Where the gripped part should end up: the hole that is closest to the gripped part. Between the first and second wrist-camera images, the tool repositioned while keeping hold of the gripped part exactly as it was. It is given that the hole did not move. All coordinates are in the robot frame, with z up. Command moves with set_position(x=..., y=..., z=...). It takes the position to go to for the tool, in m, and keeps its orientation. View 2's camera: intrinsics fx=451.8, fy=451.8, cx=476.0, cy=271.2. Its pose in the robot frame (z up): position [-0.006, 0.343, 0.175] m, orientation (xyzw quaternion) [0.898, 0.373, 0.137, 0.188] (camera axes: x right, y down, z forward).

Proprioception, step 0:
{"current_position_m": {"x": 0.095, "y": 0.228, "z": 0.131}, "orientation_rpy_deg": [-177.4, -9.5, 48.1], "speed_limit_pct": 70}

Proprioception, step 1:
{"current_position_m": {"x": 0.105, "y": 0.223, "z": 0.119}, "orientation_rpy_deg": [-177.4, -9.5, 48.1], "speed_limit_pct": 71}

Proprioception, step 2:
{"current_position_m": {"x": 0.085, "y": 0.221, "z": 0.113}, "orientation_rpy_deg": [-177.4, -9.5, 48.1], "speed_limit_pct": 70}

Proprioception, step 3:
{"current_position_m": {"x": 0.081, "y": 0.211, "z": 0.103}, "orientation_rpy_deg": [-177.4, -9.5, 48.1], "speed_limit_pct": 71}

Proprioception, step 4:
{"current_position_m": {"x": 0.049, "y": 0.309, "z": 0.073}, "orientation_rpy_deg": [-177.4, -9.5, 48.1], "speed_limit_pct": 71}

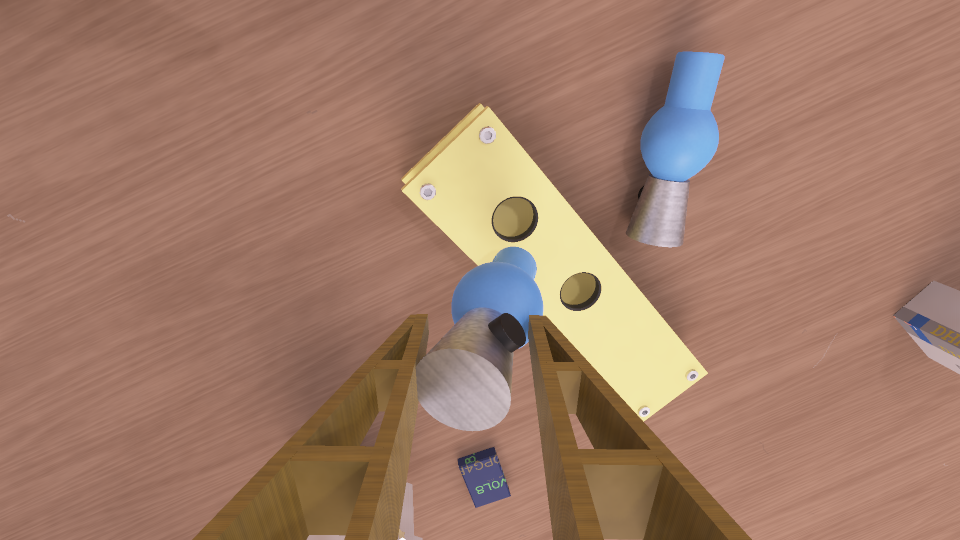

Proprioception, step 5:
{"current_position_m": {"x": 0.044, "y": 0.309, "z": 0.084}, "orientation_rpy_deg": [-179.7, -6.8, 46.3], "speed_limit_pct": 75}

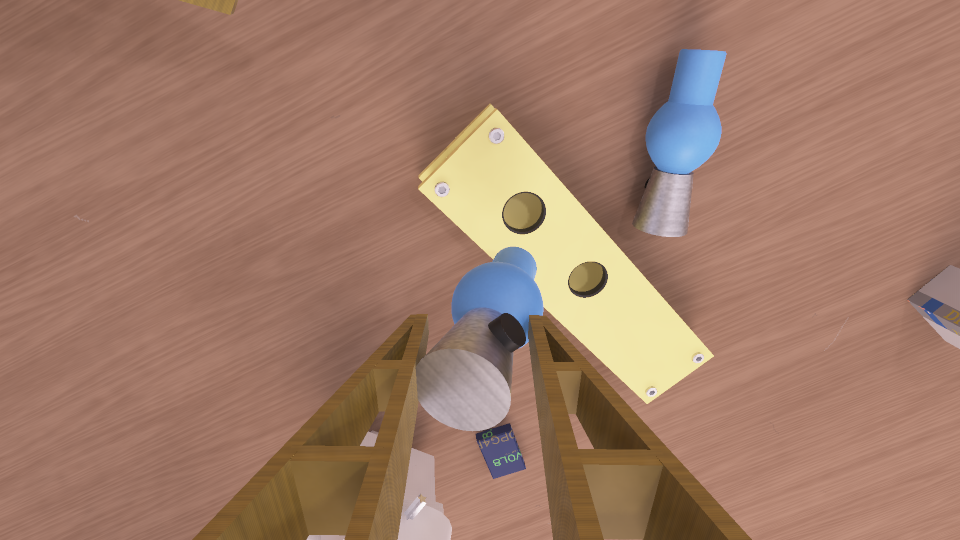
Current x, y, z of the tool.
{"x": 0.044, "y": 0.309, "z": 0.084}

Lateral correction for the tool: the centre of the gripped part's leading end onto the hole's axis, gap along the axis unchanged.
set_position(x=0.042, y=0.321, z=0.084)
